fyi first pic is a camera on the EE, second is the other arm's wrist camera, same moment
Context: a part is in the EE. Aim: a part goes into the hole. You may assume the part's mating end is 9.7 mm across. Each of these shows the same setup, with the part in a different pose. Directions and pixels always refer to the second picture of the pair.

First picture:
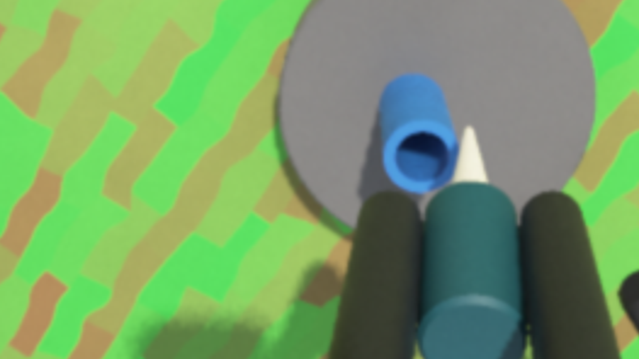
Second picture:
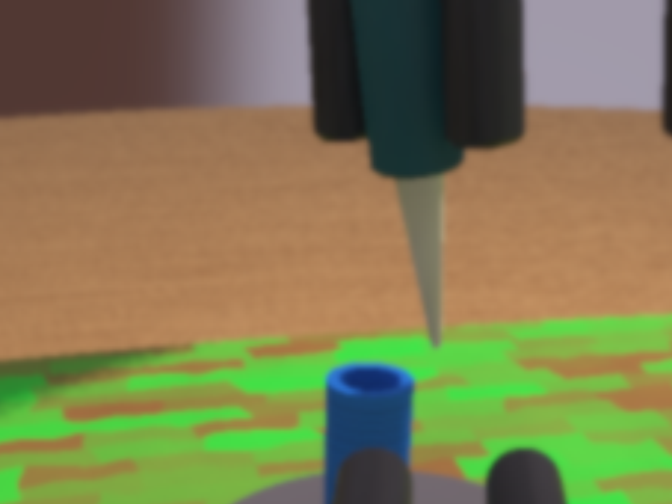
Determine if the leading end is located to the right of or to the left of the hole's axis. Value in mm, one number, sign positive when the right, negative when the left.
+12.7
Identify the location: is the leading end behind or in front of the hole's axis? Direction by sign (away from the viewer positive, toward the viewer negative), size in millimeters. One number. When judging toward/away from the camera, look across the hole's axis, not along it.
+1.7
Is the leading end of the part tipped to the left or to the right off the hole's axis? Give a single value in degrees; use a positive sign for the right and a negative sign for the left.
+9

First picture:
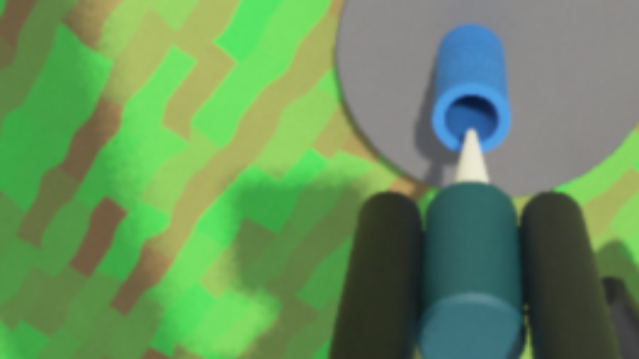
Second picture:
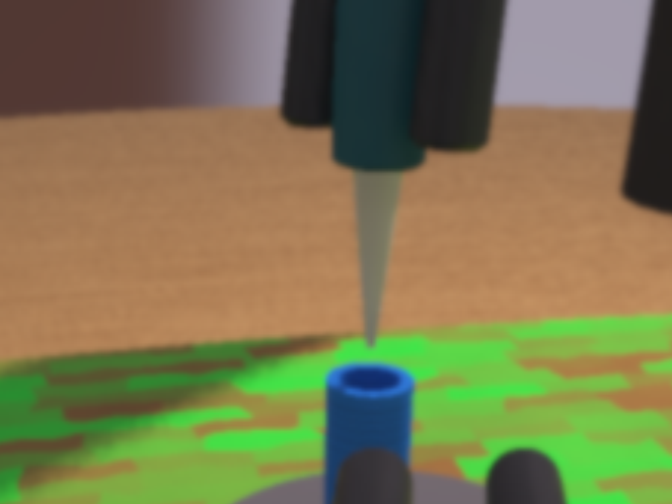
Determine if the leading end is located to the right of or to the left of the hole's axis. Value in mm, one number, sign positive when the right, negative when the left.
-0.2
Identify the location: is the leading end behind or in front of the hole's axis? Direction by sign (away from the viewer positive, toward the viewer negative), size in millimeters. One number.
-0.1
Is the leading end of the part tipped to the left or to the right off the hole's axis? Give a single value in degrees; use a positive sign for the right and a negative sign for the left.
0

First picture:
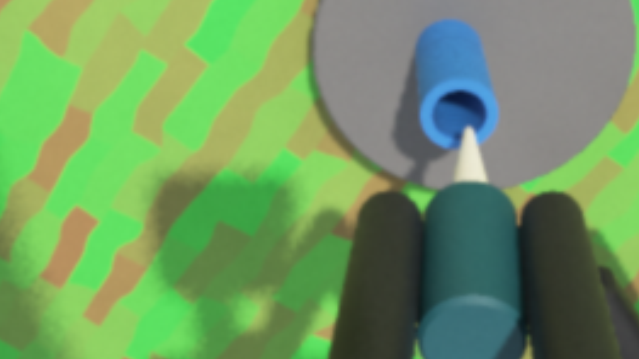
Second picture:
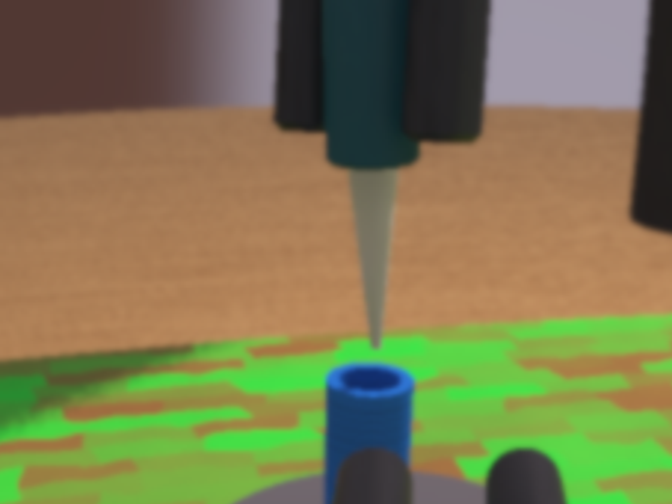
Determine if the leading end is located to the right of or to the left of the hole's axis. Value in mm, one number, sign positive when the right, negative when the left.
+0.9
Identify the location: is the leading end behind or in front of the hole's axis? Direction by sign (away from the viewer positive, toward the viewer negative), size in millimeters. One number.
-1.4
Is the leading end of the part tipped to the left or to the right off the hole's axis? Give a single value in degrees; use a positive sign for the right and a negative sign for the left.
+3

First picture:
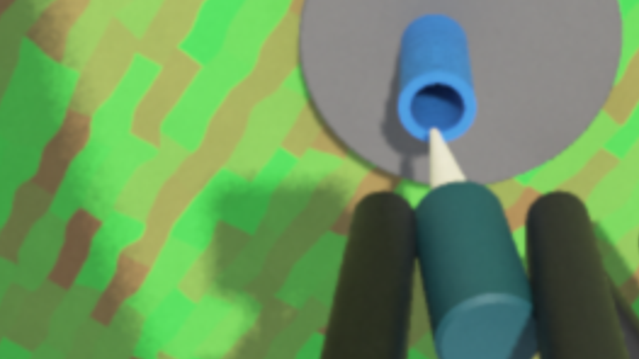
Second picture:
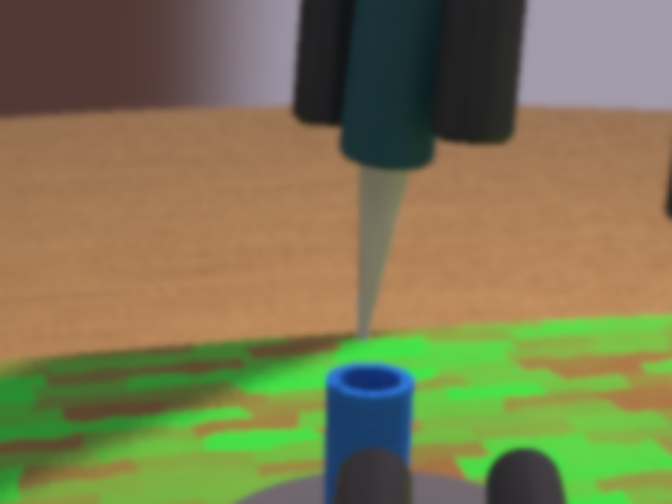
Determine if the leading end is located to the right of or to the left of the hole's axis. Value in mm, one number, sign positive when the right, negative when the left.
-1.9
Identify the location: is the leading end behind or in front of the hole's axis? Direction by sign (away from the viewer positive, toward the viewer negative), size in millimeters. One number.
-0.9
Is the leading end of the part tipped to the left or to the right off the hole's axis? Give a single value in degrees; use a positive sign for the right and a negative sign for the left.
-5

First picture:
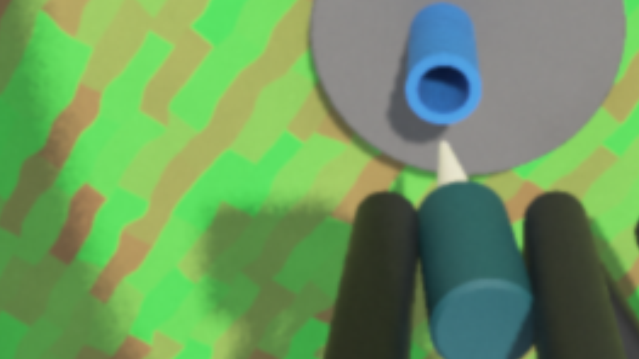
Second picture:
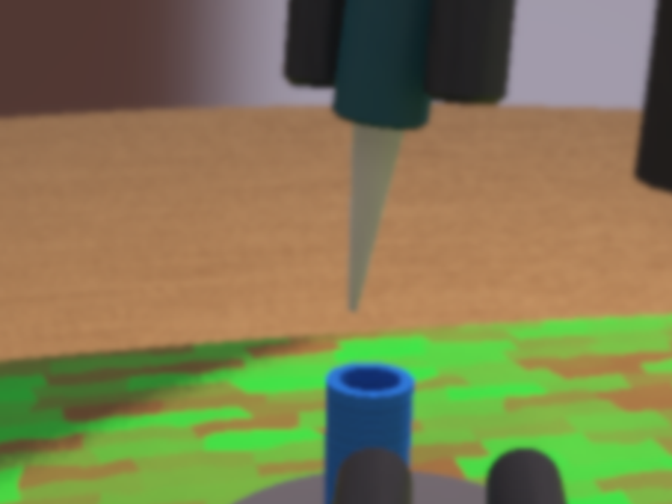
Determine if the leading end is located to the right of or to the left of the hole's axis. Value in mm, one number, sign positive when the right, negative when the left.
-3.9
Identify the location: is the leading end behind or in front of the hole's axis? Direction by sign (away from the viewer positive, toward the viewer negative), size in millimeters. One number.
-5.2
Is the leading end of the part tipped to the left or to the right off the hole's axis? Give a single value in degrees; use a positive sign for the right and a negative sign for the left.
-5

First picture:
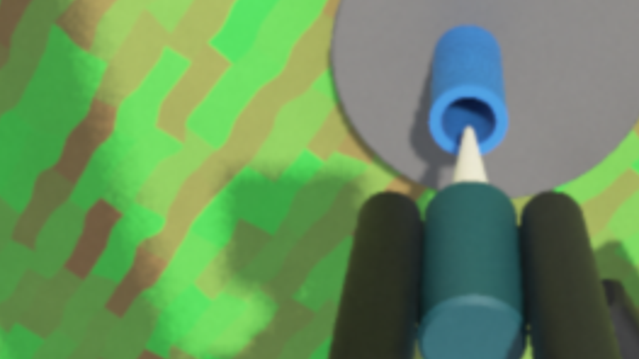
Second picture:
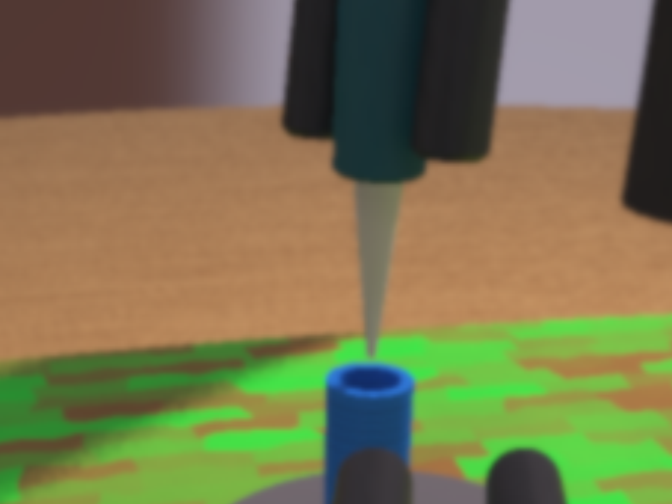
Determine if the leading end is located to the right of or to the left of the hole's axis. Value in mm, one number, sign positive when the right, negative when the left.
0.0
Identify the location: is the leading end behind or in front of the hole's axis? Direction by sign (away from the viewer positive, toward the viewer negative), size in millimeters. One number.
0.0
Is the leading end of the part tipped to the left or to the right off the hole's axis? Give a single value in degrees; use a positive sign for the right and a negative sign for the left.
0
